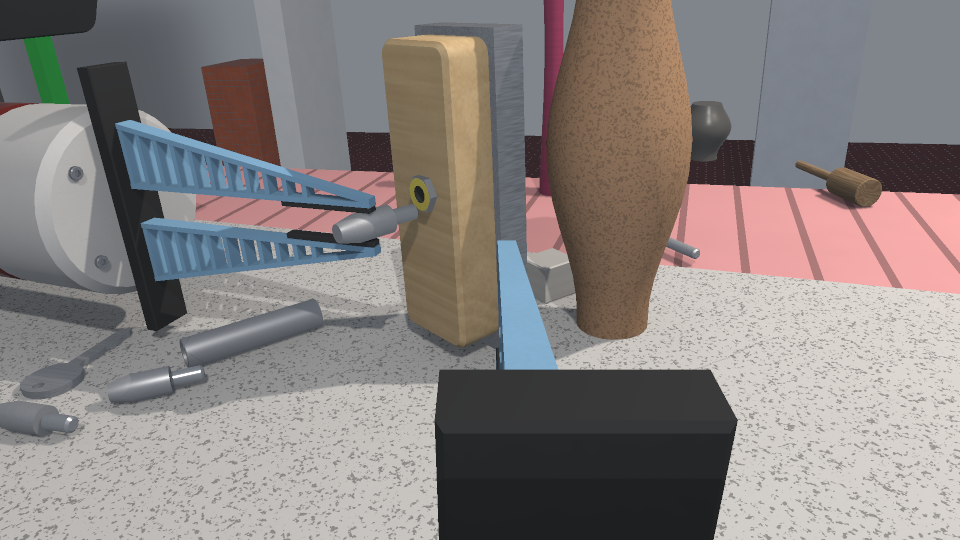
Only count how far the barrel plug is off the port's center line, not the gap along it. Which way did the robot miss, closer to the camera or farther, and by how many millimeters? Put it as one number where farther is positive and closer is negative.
+5.3 mm

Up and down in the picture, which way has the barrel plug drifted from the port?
Down

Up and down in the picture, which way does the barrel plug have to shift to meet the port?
Up

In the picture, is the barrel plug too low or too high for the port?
It's too low in the picture.
